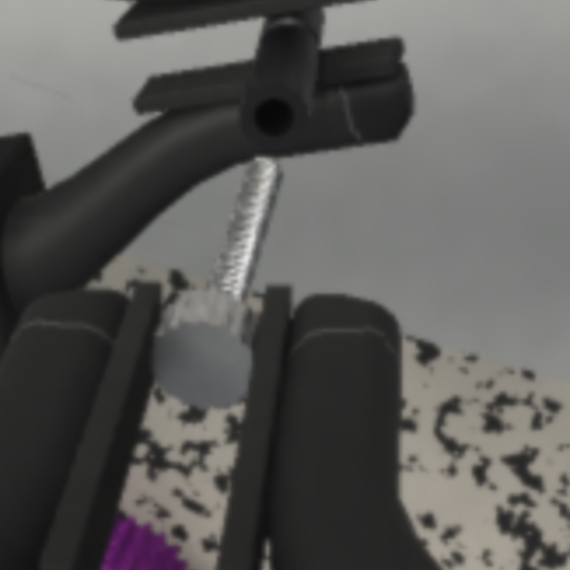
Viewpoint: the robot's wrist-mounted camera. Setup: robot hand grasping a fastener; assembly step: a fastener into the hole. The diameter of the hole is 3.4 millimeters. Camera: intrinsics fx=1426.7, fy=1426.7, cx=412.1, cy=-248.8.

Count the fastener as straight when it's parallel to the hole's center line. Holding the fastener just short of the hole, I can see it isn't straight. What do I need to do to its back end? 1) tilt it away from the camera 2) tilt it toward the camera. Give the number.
2

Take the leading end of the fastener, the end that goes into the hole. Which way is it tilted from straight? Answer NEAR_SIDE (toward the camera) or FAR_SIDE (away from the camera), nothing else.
NEAR_SIDE

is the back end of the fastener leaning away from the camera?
yes

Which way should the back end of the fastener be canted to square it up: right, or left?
It should be canted right.

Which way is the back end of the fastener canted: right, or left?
It's canted left.

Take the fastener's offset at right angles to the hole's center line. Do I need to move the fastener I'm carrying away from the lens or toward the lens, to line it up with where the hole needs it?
I need to move it toward the lens.
